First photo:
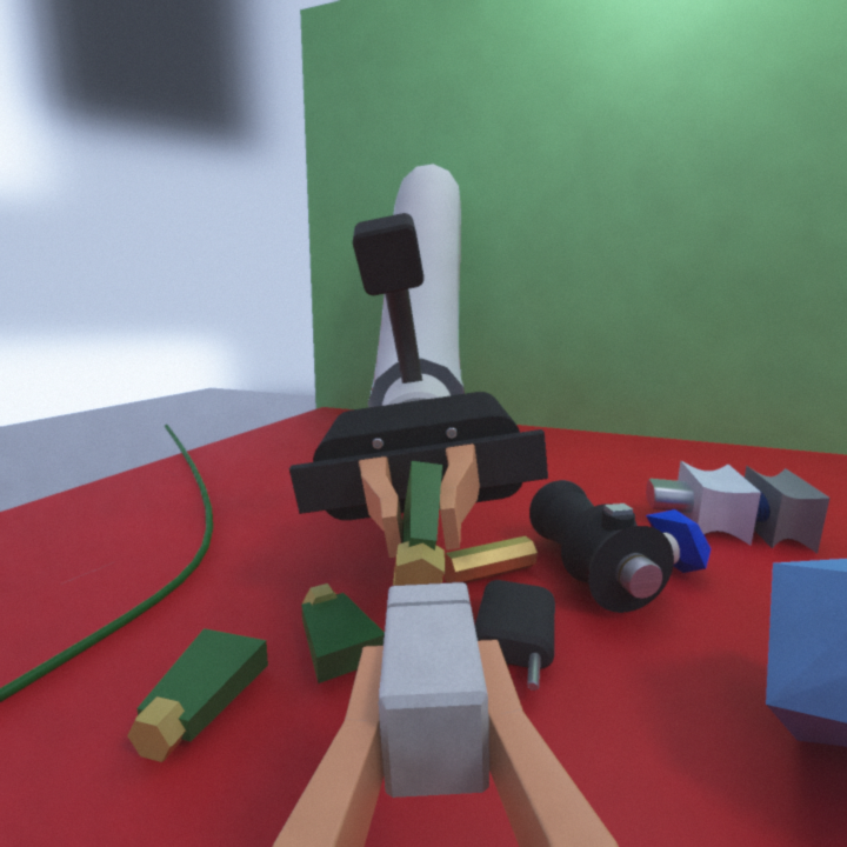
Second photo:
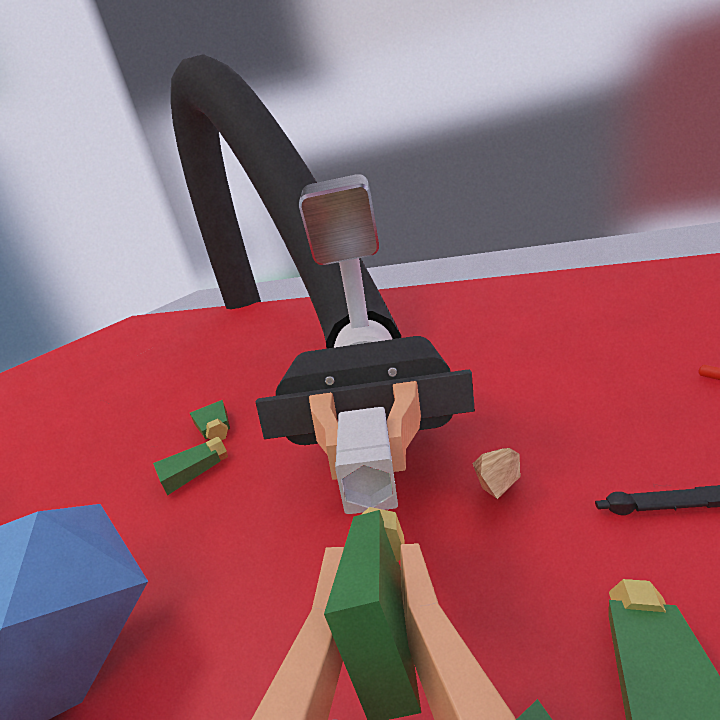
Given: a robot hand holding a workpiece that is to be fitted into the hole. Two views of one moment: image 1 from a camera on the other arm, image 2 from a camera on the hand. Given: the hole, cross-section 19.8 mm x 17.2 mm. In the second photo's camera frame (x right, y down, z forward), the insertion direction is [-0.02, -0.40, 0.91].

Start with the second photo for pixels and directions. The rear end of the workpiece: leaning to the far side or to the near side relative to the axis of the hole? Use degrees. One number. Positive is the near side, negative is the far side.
12

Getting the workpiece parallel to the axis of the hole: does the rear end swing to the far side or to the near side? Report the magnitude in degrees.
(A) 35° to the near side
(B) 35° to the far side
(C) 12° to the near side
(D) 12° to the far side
D

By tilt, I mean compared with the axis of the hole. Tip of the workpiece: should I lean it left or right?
Left.

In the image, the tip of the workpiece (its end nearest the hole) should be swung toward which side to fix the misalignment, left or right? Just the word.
left

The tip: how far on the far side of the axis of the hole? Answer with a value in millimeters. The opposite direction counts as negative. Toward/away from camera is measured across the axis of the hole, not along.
-1

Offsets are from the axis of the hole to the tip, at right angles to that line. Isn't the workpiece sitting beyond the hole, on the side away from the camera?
No

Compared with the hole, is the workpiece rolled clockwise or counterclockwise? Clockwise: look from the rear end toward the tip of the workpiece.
Counterclockwise
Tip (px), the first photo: (418, 578)
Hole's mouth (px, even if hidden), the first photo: (429, 623)
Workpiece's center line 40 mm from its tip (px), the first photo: (421, 502)
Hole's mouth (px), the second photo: (367, 487)
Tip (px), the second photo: (377, 528)
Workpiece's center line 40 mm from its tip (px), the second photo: (374, 640)
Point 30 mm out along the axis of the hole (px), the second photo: (370, 557)
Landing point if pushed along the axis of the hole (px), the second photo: (374, 484)
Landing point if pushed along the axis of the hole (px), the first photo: (419, 621)

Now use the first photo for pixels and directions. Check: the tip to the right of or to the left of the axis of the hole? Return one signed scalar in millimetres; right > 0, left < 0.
-3

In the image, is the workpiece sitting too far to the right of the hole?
No
